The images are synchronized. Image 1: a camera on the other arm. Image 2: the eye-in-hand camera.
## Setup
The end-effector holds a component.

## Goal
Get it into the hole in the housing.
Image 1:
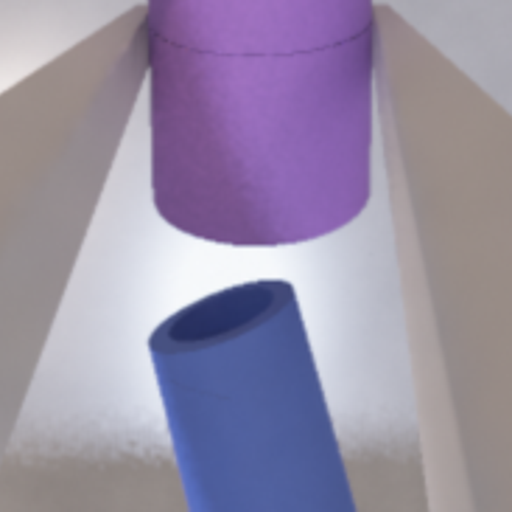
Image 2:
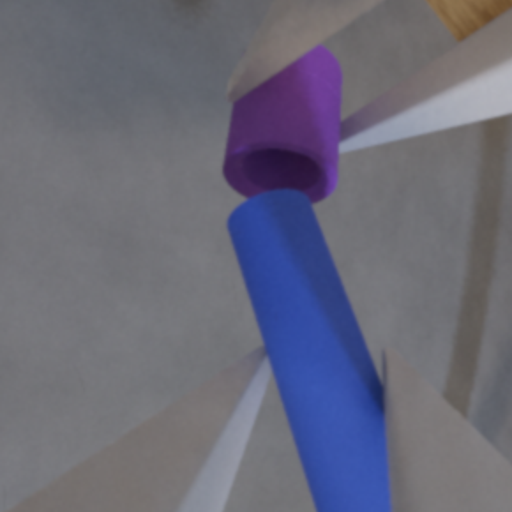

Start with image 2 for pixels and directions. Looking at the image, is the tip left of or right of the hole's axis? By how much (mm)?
left, 1.8 mm
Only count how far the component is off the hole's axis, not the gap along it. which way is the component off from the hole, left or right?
left
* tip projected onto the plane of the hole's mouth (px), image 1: (220, 202)
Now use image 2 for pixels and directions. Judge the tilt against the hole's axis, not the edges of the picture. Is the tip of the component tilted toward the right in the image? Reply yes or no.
no
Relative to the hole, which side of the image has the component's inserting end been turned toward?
Left
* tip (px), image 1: (221, 313)
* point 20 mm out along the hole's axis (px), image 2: (273, 244)
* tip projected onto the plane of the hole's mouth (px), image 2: (275, 161)
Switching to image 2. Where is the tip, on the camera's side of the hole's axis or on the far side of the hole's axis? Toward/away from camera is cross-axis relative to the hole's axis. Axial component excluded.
camera's side
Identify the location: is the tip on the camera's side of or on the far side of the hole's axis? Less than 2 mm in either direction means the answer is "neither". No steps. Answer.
camera's side
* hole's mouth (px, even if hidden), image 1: (262, 185)
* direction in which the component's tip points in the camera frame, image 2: [-0.36, -0.84, 0.40]
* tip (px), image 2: (269, 215)
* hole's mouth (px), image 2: (280, 177)
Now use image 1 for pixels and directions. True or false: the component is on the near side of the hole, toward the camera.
True
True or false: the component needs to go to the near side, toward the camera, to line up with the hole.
False
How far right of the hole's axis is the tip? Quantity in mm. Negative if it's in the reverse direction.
-5.7
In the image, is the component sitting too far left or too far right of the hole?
Left
